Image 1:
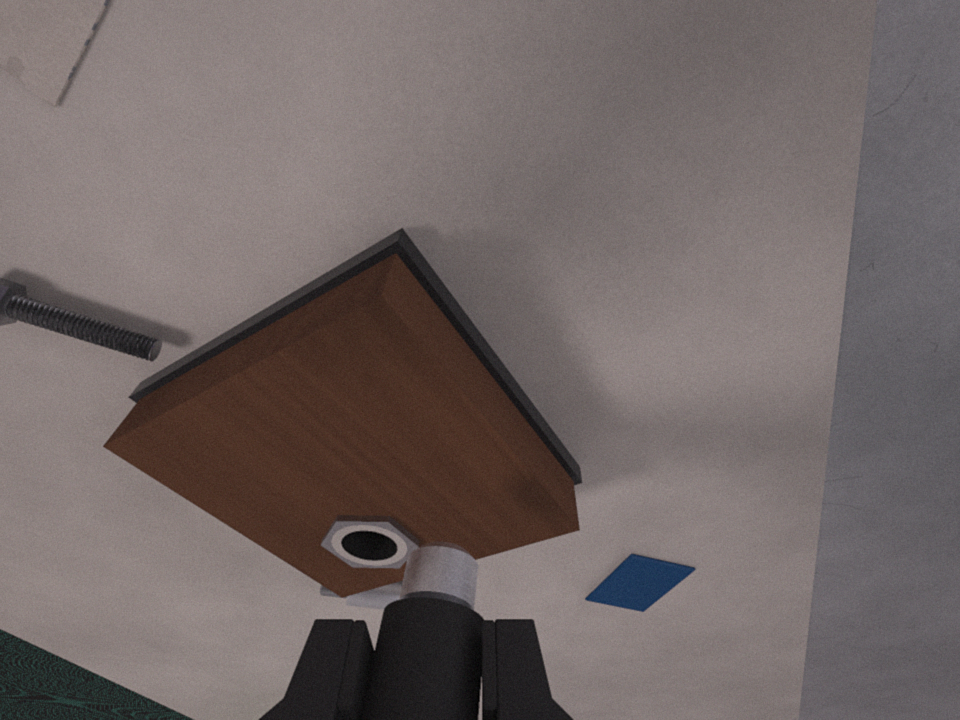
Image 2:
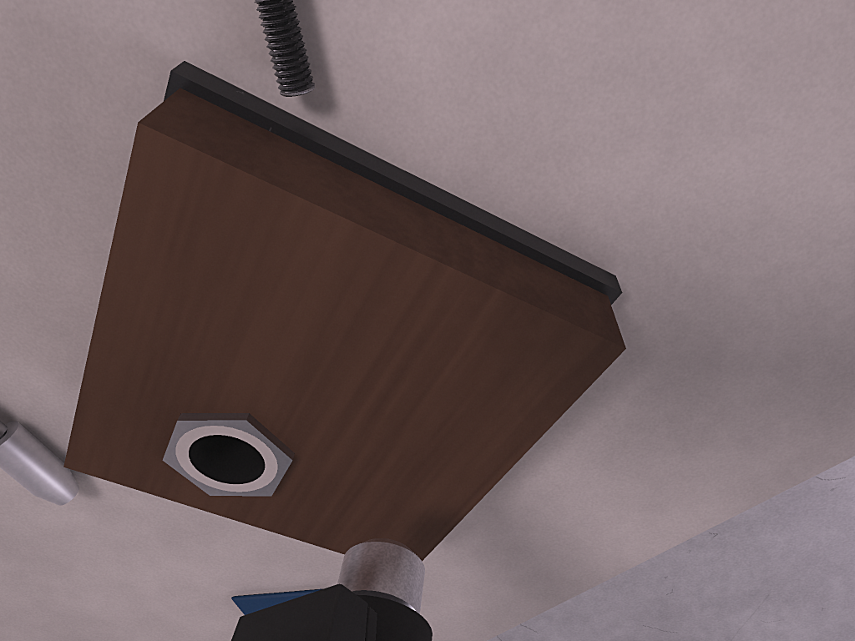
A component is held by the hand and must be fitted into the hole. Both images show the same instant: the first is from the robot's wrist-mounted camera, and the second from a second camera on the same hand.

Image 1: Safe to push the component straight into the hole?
No. Tilt the component's back end 3° right and 3° closer to the camera, pivoting on its tip. Move the component 19 mm left and 30 mm farther from the camera. Then guide it straight in.
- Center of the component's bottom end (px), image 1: x=444, y=553
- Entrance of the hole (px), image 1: x=369, y=546
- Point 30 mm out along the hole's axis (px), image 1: x=344, y=663
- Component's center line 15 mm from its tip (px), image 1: x=433, y=624
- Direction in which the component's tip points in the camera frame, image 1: [0.09, -0.67, 0.73]
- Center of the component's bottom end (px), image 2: x=386, y=555
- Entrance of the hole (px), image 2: x=227, y=460
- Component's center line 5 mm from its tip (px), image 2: x=381, y=579
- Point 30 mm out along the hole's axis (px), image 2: x=172, y=601
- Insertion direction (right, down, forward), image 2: [0.04, -0.61, 0.79]
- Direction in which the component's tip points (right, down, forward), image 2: [0.11, -0.58, 0.80]
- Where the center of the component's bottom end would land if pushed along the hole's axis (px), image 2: x=393, y=485
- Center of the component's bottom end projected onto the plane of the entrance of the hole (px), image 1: x=450, y=492
